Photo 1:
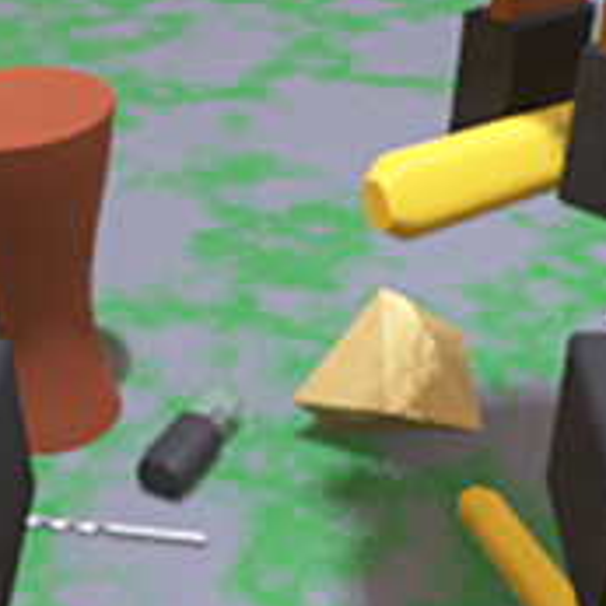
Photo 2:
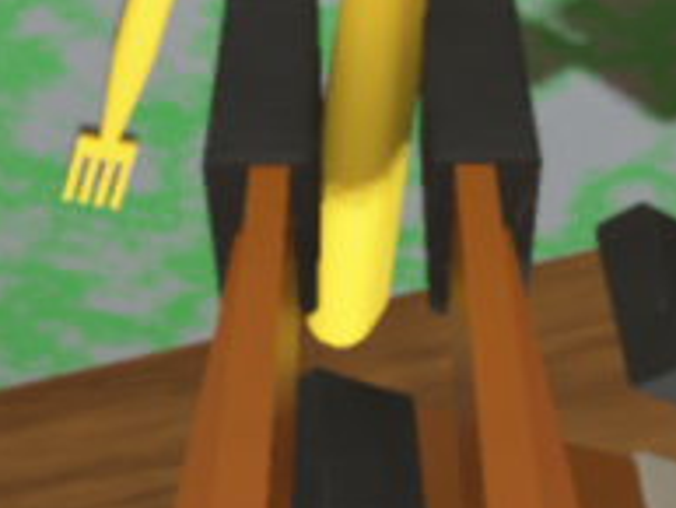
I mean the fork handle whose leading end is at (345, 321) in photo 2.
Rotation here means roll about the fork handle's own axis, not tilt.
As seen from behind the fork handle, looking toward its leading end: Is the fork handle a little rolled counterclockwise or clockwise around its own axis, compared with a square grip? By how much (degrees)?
Clockwise, 30°

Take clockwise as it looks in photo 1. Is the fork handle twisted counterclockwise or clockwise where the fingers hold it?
Counterclockwise

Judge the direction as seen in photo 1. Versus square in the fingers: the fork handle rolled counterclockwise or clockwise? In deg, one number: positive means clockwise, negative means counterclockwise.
-30

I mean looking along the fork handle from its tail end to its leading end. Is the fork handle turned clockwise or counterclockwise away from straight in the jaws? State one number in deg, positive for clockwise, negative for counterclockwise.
30
